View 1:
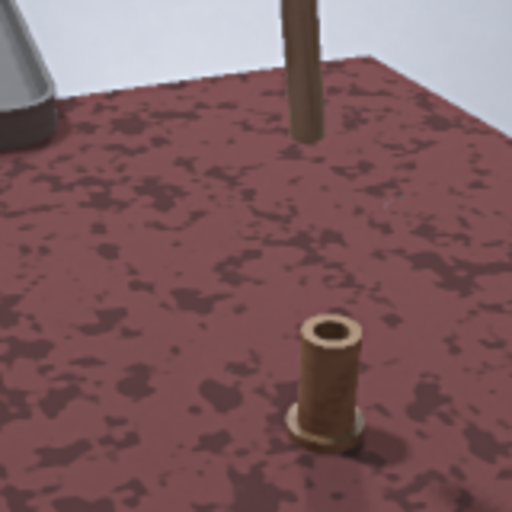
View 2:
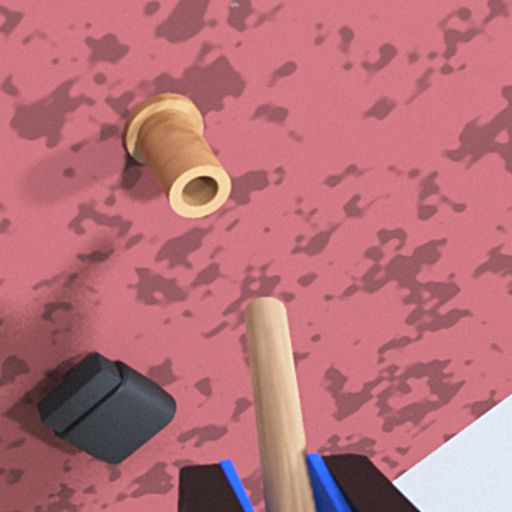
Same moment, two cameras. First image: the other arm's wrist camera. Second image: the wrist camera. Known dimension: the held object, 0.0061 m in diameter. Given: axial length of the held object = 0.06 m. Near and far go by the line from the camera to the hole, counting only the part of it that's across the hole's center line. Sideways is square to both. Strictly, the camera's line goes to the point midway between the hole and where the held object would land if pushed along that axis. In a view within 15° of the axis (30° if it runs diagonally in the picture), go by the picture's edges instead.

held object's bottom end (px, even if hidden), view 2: (264, 309)
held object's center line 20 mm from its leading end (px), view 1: (301, 38)
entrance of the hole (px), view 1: (331, 330)
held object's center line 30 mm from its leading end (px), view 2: (282, 451)
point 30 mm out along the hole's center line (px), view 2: (260, 293)
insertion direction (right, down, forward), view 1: [-0.05, 0.90, 0.43]
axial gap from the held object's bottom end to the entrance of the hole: 40.2 mm
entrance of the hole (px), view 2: (200, 192)
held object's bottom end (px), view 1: (308, 136)
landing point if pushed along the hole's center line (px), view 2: (181, 169)
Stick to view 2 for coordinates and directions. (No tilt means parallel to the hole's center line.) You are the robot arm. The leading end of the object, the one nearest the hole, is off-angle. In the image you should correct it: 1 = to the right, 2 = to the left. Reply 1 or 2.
2
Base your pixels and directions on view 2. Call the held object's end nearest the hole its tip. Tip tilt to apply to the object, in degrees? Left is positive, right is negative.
+14.2°
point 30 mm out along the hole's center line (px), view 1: (342, 186)
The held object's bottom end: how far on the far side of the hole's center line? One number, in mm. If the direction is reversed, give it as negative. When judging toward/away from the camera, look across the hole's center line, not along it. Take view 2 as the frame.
-6.8
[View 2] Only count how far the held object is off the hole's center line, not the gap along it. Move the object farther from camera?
Yes
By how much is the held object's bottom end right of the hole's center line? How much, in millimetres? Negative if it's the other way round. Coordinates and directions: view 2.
-0.8
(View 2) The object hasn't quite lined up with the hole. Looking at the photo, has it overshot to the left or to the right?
It has overshot to the left.
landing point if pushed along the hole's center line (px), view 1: (297, 335)
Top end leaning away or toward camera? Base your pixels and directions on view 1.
toward
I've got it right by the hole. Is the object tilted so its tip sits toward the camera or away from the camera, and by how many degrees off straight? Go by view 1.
Tip away from the camera, 15.9°
